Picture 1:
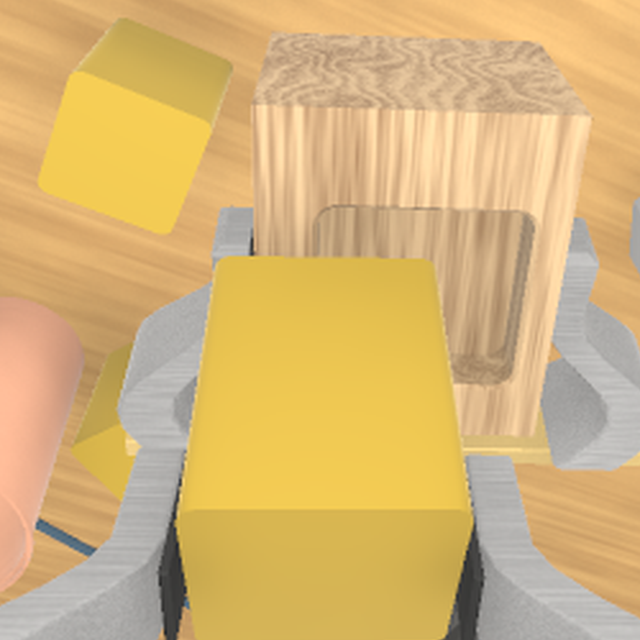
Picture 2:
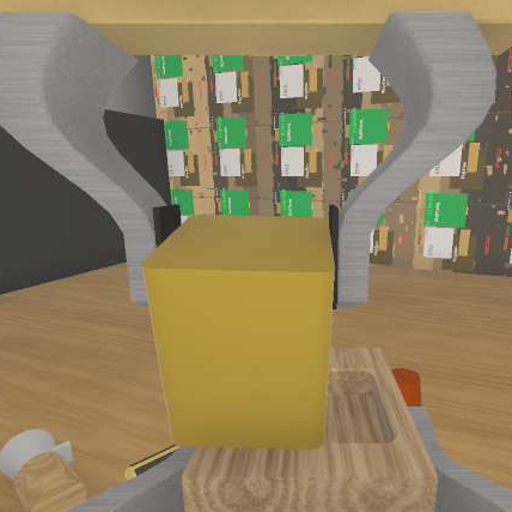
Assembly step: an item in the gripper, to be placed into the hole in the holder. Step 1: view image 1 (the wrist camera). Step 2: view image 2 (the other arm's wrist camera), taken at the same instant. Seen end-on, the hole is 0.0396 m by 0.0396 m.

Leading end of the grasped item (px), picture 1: (324, 333)
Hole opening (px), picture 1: (420, 304)
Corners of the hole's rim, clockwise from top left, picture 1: (317, 208), (538, 215), (510, 388), (314, 383)
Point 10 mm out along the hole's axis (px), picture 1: (424, 335)
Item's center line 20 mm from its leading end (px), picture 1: (324, 422)
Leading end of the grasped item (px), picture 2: (256, 393)
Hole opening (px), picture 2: (318, 399)
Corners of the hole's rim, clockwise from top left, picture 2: (261, 369), (372, 369), (397, 441), (242, 440)
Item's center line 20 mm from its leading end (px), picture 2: (254, 335)
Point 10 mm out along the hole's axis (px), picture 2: (318, 369)
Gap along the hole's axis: 0.004 m
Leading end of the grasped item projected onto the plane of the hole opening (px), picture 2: (257, 407)
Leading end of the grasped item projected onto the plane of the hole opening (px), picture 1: (324, 320)
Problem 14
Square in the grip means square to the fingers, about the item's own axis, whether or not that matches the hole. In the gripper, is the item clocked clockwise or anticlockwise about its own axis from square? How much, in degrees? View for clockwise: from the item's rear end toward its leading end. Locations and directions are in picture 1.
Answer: 0°
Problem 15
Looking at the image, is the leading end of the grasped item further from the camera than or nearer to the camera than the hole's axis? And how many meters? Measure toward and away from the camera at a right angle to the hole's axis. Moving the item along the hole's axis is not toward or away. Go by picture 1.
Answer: 0.003 m further
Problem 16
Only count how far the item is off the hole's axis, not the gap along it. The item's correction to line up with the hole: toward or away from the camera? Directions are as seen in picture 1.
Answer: Toward
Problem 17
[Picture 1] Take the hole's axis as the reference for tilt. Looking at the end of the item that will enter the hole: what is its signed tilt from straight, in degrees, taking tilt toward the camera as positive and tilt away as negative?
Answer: 11°
